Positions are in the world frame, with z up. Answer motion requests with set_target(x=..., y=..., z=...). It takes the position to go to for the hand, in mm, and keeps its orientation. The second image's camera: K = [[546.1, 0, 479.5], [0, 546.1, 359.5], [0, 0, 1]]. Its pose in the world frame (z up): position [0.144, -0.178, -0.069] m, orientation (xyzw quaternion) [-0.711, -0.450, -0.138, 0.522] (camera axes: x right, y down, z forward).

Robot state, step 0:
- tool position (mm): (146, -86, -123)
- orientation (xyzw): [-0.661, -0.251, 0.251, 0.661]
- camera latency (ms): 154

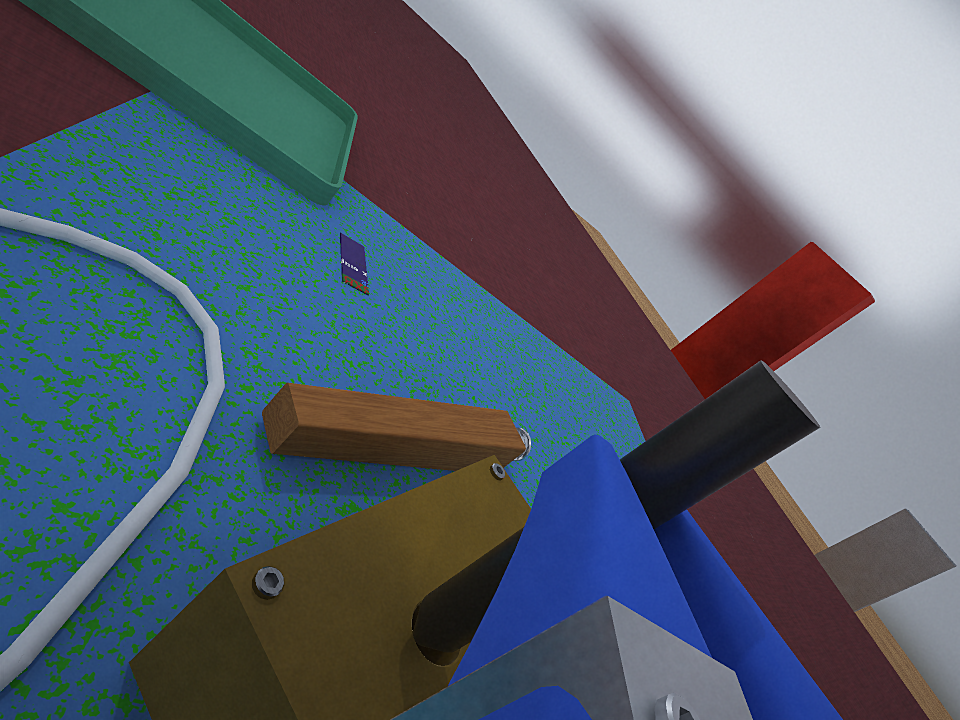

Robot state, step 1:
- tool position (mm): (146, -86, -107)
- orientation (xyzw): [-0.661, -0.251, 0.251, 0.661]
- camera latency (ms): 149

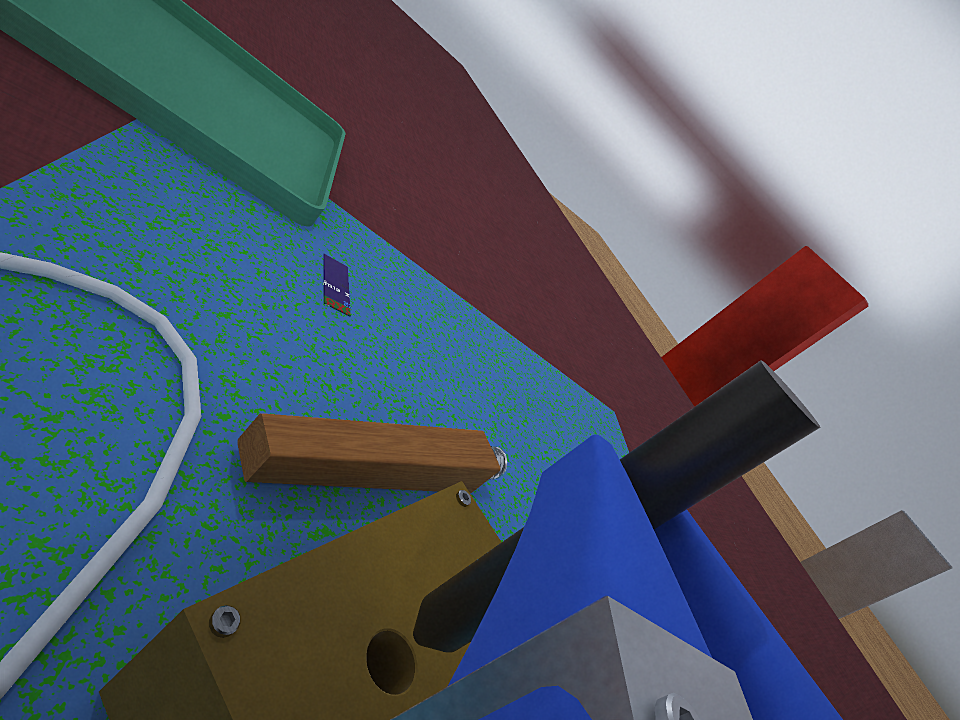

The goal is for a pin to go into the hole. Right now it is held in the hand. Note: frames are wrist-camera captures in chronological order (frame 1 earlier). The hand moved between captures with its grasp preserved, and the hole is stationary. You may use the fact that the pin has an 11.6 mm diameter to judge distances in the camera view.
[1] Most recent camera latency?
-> 149 ms

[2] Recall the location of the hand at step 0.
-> (146, -86, -123)
